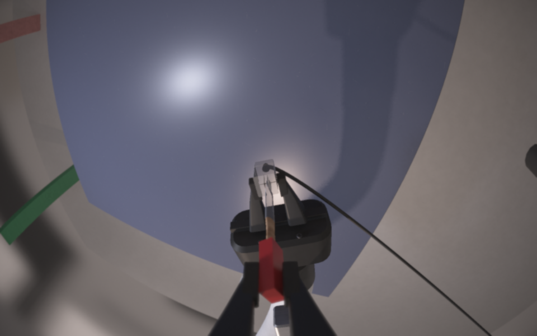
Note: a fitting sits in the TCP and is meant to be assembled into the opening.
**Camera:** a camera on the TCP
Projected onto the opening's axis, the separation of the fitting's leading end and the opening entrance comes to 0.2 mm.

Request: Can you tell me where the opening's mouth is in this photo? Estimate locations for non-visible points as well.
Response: [266, 185]
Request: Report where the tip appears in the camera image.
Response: [268, 181]
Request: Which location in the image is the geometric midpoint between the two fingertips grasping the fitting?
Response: [270, 266]
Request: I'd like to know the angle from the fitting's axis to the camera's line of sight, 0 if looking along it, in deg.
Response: 32
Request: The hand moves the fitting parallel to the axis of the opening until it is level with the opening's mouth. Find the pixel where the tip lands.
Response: [268, 181]
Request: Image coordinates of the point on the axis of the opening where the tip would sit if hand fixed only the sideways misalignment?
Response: [266, 185]
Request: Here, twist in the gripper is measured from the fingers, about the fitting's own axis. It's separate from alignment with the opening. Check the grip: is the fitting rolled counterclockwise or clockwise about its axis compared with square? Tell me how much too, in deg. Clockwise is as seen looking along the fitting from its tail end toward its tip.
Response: Can't tell exactly from this view: somewhere between 19° counterclockwise and 66° counterclockwise. I'd look again from closer, or from another side.
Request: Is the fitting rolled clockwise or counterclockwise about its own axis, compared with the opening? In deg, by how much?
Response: Hard to tell from this view: probably between 7° counterclockwise and 54° counterclockwise. I'd look again from closer, or from another side.
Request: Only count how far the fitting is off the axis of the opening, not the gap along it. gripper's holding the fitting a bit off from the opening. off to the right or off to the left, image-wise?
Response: to the right
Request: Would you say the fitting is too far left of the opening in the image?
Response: No
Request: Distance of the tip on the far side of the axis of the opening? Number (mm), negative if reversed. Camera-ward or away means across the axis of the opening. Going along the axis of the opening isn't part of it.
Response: -3.4
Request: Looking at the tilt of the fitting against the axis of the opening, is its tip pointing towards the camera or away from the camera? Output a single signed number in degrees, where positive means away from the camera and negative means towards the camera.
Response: 0
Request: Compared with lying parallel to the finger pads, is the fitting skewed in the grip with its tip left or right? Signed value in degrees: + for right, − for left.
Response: -1
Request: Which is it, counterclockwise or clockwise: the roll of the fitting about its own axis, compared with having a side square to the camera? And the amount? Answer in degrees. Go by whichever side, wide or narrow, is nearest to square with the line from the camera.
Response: Unclear from this view: somewhere between 4° clockwise and 43° counterclockwise. A closer look or another angle would help.
